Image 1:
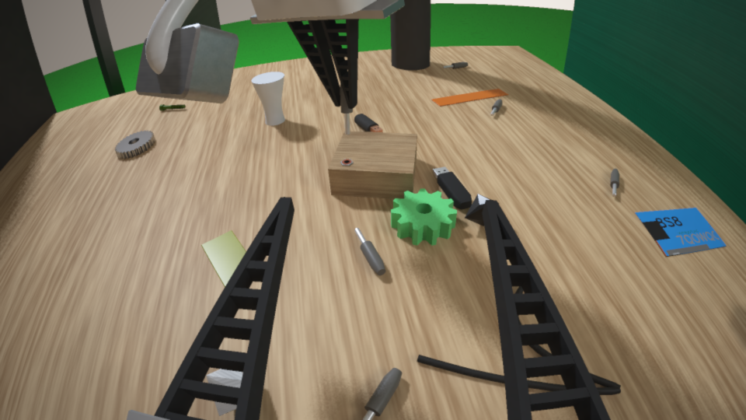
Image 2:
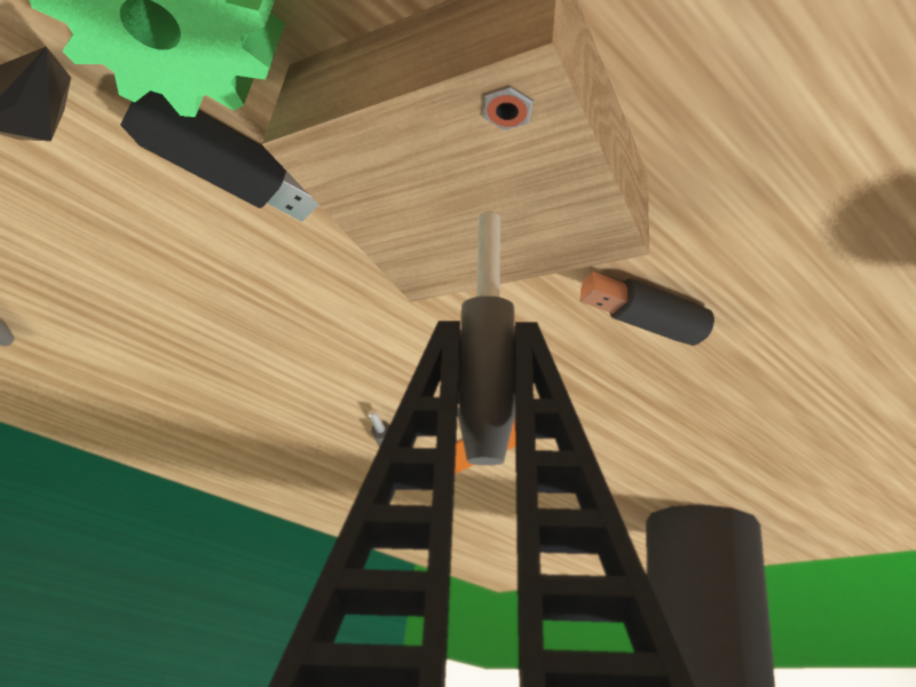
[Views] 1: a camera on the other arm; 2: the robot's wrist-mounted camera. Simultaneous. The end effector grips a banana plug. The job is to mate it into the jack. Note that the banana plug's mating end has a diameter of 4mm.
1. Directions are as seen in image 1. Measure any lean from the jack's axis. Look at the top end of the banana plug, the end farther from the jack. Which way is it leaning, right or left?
Right
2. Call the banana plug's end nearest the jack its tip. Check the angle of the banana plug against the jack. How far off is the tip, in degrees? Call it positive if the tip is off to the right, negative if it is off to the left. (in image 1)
-2°
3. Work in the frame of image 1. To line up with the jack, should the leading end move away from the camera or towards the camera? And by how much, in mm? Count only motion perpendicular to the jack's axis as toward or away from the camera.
towards, 1 mm
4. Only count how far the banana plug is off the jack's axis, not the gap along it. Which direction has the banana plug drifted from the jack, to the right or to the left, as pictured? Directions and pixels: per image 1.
It has drifted to the right.
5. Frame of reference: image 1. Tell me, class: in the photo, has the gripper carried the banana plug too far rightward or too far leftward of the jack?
It has carried it too far rightward.
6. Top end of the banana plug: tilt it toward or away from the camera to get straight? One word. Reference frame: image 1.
toward
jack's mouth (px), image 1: (346, 161)
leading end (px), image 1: (347, 134)
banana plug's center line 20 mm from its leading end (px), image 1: (346, 109)
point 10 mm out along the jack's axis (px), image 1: (345, 151)
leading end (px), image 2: (489, 215)
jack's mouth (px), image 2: (507, 111)
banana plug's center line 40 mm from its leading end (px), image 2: (485, 433)
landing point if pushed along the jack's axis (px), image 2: (500, 120)
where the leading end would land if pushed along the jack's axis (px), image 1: (349, 160)
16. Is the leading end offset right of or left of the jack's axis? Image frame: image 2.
left
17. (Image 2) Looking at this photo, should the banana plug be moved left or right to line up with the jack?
It should be moved right.
